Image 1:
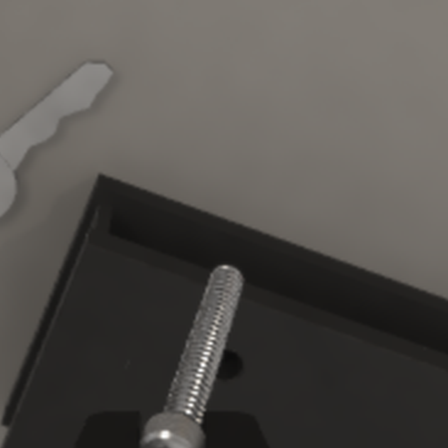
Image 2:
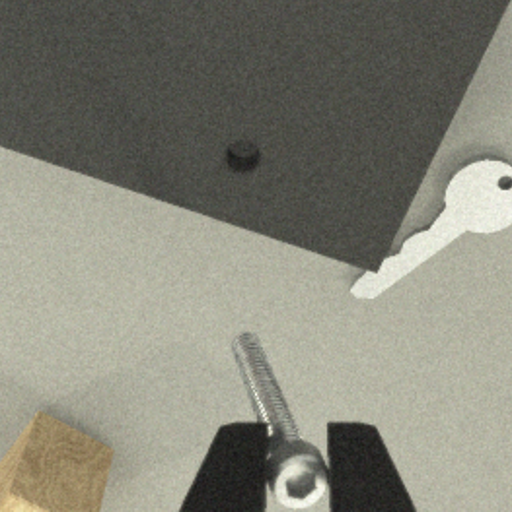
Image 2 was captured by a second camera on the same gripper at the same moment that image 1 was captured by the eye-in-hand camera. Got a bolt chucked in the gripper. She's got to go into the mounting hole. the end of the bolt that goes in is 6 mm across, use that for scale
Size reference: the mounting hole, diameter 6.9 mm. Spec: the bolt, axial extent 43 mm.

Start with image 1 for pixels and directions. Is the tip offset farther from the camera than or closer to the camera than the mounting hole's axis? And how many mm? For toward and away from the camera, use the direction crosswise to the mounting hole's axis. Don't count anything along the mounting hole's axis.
closer, 30.6 mm

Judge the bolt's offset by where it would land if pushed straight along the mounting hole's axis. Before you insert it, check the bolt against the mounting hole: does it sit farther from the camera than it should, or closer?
Closer

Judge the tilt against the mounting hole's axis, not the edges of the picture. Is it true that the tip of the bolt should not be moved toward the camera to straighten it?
Yes

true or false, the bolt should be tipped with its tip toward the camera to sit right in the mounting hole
false

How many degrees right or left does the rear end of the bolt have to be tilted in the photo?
14.9° right.
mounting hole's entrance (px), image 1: [225, 366]
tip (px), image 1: [227, 278]
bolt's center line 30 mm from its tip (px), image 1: [188, 397]
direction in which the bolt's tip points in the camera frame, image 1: [0.25, -0.37, 0.89]
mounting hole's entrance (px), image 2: [242, 157]
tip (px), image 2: [245, 344]
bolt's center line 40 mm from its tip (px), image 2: [296, 474]
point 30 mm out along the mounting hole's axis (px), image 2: [233, 235]
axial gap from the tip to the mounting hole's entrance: 19.0 mm
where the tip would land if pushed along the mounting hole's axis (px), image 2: [249, 288]
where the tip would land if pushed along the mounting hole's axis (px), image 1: [222, 228]

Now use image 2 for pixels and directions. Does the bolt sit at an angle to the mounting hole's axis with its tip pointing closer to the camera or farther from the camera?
farther

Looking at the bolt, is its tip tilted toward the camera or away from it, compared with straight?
away
